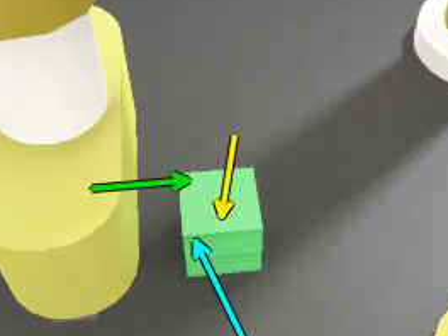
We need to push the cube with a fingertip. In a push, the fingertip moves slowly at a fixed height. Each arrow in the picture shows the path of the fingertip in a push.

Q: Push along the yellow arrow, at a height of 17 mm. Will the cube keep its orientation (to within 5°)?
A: Yes
